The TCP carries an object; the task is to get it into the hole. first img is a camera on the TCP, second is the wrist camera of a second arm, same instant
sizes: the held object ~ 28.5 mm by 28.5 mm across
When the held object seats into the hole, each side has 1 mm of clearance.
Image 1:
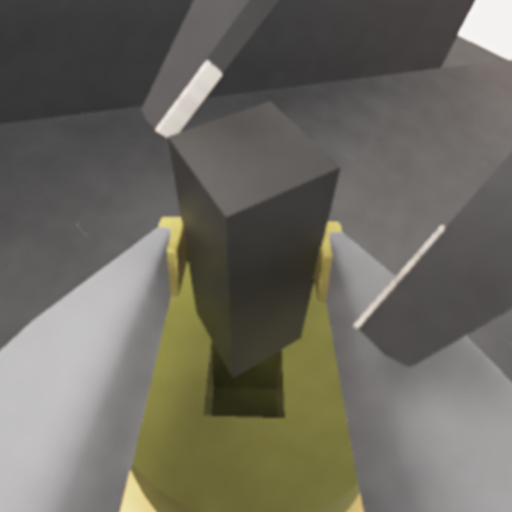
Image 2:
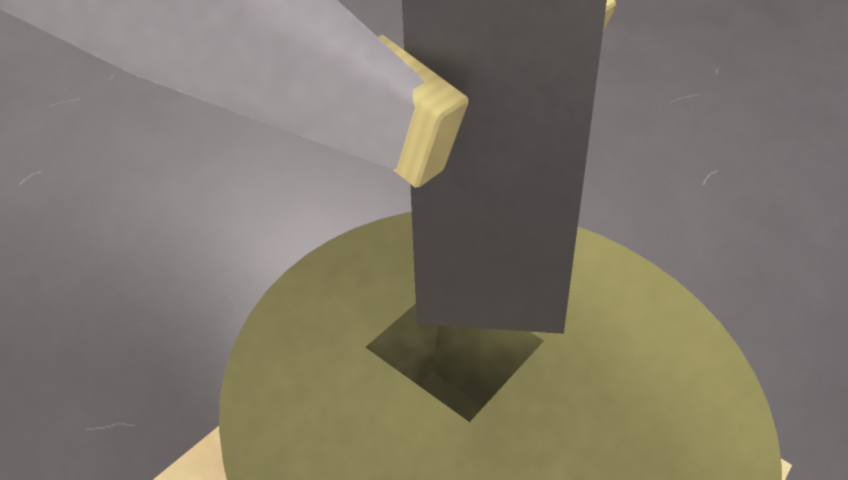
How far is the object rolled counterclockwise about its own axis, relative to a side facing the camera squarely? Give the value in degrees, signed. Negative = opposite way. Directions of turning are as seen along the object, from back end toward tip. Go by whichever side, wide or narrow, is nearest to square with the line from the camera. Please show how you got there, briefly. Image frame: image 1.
Across its tip, its midline runs from (213, 343) to (279, 307)
Square to the camera, that would run from (209, 324) to (285, 326)
So it's rolled about 32° counterclockwise
Answer: 32
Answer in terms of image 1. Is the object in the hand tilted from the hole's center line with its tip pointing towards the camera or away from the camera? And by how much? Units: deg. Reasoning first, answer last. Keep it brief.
If it were straight, the object would be seen about 34° from end-on
It's seen about 26° from end-on
Its back end leans 34 - 26 = 8° towards the camera, so its tip points away from the camera
Answer: 8° away
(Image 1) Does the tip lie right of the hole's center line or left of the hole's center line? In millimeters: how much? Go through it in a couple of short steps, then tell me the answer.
Tip at (247, 325), hole at (245, 377)
Gap along the axis ≈ 26.8 mm
Pushed straight in, it lands at (246, 362)
Its miss has a component of 0.9 px right
Scale that way ≈ 2.45 px/mm
Offset = 0.9 / 2.45 = 0.4 mm
Answer: 0.4 mm right
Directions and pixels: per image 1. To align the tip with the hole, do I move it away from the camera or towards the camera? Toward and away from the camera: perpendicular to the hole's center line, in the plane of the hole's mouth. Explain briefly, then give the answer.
Image 1: tip at (247, 325), hole at (245, 377)
Image 2: tip at (492, 280), hole at (456, 343)
Let g be the gap along the axis, d the offset away from image 1's camera, and s the offset to the right in image 1
s ≈ 0.4 mm
In image 1 it looks 18.1 mm out along the axis: 0.46 g + 0.89 d = 18.1
In image 2 it looks 14.3 mm out along the axis: 0.63 g - 0.38 d - 0.67 s = 14.3
Solving: g = 27.0 mm, d = 6.4 mm
Answer: towards
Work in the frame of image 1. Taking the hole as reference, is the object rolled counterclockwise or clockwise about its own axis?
counterclockwise
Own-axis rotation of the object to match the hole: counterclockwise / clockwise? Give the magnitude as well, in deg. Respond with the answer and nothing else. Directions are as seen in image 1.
32° clockwise
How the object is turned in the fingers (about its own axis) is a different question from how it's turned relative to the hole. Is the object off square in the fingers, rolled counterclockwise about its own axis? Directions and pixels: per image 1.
yes
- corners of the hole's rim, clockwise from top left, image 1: (210, 342), (281, 344), (284, 418), (203, 415)
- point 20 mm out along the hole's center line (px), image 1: (245, 350)
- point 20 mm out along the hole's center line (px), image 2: (465, 286)
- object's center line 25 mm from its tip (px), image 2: (497, 180)
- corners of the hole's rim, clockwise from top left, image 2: (364, 347), (444, 278), (544, 340), (469, 422)
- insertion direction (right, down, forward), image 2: [-0.07, 0.73, 0.68]
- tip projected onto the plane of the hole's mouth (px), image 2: (477, 359)
